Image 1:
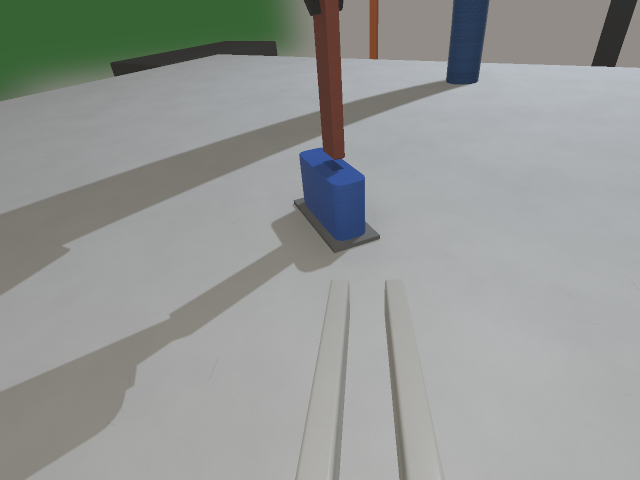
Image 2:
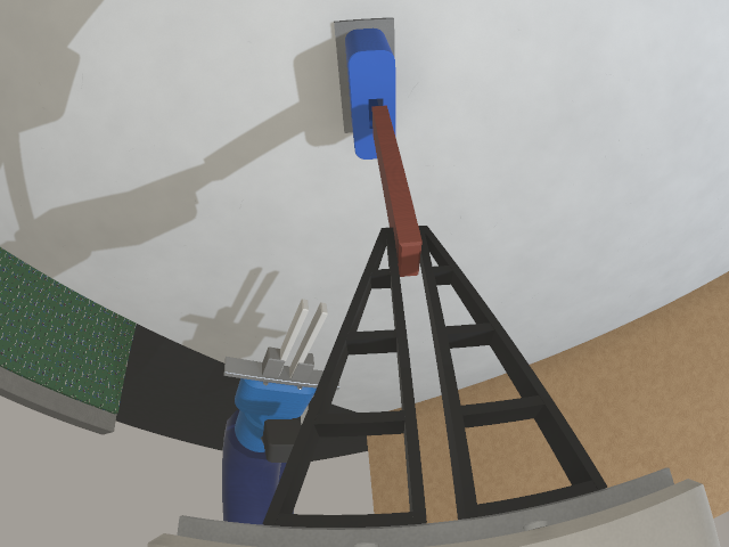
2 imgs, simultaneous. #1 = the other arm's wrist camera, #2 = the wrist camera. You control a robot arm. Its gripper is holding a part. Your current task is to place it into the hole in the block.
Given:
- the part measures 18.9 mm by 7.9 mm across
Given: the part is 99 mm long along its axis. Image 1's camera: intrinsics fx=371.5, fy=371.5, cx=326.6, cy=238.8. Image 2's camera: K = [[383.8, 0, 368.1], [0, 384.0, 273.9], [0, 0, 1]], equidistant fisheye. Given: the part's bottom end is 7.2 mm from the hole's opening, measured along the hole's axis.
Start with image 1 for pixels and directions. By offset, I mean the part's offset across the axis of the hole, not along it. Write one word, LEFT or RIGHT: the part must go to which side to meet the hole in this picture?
LEFT
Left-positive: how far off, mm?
-1.1 mm
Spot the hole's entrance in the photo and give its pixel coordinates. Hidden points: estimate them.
(332, 165)
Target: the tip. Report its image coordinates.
(333, 155)
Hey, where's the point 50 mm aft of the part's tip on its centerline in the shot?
(329, 77)
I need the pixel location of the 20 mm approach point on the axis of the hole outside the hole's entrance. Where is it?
(331, 137)
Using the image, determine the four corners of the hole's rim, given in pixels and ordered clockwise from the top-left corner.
(322, 162), (332, 159), (344, 168), (333, 171)
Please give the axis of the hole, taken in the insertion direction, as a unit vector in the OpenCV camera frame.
[0.07, 0.83, 0.56]
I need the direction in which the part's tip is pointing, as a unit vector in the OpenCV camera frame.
[0.07, 0.83, 0.56]
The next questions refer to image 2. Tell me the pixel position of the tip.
(379, 120)
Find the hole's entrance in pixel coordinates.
(376, 113)
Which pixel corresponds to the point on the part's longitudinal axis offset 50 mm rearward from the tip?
(392, 176)
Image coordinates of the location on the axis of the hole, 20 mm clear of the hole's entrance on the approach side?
(380, 132)
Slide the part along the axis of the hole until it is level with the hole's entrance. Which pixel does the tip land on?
(378, 113)
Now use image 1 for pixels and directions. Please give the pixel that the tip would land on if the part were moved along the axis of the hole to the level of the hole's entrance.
(334, 165)
